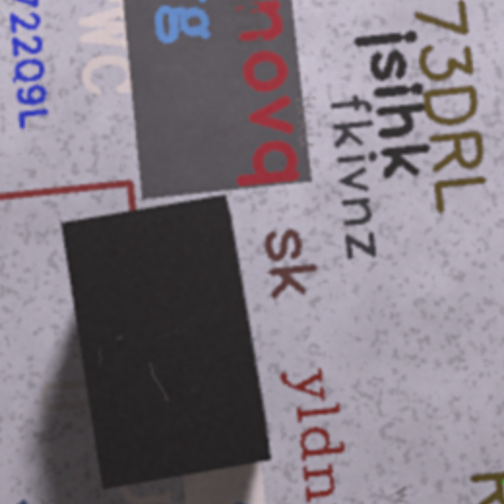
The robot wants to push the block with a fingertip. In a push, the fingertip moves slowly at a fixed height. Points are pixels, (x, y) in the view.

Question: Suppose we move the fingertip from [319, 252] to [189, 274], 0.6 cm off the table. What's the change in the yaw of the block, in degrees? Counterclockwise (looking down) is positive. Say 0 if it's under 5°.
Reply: 19
